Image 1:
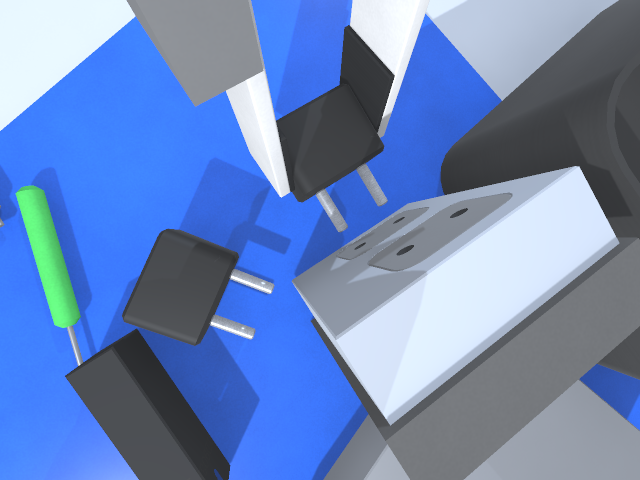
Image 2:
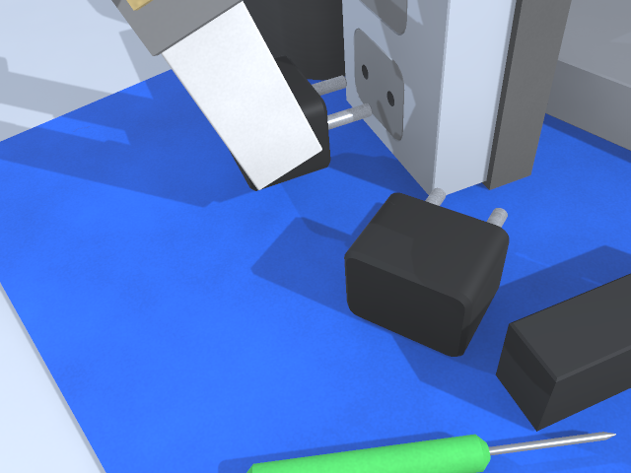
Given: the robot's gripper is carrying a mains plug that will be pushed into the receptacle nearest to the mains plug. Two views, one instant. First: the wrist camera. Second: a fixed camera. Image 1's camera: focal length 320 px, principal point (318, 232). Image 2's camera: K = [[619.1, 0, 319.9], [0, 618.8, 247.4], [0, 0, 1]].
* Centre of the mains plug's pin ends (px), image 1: (363, 217)
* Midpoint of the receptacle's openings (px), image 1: (379, 233)
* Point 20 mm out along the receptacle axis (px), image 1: (353, 189)
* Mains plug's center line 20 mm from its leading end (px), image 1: (336, 172)
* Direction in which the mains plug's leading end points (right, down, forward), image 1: [0.53, 0.85, 0.08]
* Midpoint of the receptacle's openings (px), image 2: (377, 85)
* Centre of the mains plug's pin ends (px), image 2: (357, 94)
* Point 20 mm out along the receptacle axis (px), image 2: (323, 101)
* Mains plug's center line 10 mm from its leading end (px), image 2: (329, 103)
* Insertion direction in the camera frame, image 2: [0.92, -0.33, 0.23]
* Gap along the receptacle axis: 8.7 mm
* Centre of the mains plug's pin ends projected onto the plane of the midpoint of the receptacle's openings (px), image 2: (380, 87)
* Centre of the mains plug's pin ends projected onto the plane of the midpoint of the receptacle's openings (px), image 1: (375, 236)
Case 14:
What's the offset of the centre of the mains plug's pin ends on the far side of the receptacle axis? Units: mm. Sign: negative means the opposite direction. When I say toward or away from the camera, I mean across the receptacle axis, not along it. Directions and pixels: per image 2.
-1.9
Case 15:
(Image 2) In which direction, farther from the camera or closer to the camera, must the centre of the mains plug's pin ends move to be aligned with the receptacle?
Farther
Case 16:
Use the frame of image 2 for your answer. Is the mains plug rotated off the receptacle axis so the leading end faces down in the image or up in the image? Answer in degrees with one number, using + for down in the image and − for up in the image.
-0.3
